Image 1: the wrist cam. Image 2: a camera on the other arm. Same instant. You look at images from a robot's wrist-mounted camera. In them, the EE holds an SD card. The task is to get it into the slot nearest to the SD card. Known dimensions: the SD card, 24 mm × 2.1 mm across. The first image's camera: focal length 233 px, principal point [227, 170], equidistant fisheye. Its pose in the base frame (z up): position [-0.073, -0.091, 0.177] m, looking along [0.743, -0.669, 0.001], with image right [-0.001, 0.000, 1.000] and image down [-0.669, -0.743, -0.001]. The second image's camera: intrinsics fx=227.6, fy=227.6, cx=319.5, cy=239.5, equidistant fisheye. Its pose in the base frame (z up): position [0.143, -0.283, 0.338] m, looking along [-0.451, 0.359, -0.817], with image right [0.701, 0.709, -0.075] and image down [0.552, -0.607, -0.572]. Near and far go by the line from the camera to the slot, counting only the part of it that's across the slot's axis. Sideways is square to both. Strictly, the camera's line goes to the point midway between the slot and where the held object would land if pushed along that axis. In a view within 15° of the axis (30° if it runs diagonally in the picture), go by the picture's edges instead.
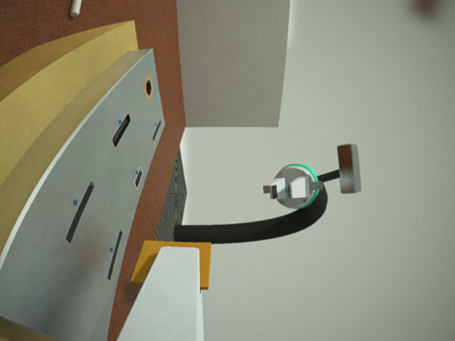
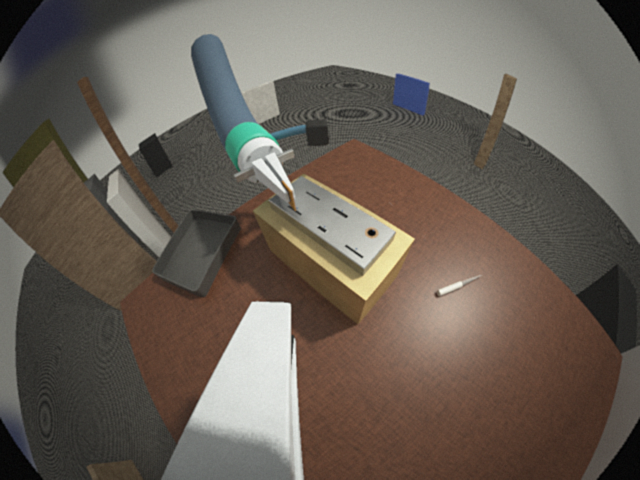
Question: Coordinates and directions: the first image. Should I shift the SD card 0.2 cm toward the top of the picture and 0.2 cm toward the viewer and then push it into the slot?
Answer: No. Twist the SD card 15° anticlockwise, as seen from its back end. Then make that move, and guide it straight in.
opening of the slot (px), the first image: [115, 254]
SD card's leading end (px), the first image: [138, 260]
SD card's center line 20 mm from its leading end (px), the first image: [182, 263]
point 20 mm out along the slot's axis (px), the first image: [156, 258]
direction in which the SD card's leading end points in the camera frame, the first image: [-1.00, 0.01, 0.01]
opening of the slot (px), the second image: [294, 210]
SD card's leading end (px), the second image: [291, 205]
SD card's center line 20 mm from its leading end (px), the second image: [288, 193]
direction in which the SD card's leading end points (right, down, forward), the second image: [0.07, 0.58, 0.81]
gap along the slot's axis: 1.1 cm
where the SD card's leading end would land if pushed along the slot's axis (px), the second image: [292, 211]
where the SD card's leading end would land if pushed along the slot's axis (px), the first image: [116, 258]
